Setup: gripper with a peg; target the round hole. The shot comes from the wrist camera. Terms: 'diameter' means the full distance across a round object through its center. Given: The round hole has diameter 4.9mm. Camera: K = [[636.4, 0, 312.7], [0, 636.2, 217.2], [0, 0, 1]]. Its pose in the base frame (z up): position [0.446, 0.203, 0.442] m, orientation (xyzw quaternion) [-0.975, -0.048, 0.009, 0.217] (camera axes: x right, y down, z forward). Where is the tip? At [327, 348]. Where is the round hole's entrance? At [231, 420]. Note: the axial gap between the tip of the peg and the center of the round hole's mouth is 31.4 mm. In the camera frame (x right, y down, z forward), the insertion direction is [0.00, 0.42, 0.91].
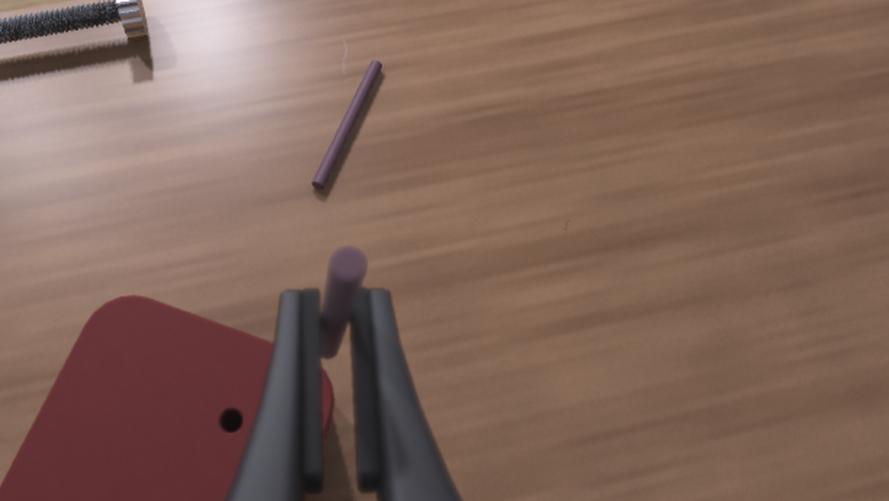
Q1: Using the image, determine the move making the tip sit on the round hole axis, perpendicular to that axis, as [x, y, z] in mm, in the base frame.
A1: [-19.3, -10.4, 0.0]
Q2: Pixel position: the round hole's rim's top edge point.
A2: [231, 409]
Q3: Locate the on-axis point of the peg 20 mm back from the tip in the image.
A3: [333, 323]
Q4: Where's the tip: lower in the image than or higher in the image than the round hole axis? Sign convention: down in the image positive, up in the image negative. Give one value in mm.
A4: -8.5
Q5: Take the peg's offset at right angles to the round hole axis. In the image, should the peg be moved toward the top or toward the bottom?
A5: Bottom
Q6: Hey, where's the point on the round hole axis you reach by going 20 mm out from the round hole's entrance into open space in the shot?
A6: [219, 406]
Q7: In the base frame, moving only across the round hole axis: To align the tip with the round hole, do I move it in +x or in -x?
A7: -x
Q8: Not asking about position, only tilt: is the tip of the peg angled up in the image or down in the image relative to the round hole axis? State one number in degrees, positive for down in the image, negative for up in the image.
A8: -3
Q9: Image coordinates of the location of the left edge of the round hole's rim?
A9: [220, 420]
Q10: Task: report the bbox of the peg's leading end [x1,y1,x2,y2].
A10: [316, 336, 338, 359]
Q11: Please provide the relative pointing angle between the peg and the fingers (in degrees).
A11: 74
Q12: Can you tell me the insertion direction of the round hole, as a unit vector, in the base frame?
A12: [0.00, 0.00, -1.00]
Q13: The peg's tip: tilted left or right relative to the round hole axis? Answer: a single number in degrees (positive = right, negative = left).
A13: -1
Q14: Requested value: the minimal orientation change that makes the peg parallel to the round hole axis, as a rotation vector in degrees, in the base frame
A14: [-3, -1, 0]
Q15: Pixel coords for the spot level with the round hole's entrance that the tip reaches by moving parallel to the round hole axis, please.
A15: [324, 381]
